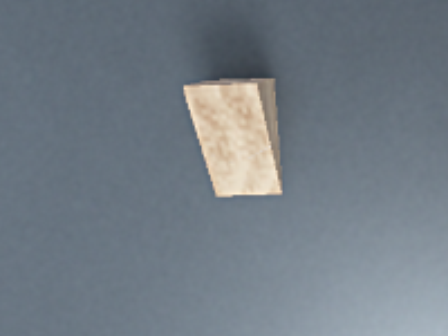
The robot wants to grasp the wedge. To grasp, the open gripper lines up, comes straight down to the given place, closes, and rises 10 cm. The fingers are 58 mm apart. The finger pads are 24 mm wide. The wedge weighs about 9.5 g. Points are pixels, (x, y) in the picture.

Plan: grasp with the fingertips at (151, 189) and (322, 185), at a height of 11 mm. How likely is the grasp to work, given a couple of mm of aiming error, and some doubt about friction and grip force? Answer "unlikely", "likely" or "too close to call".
too close to call
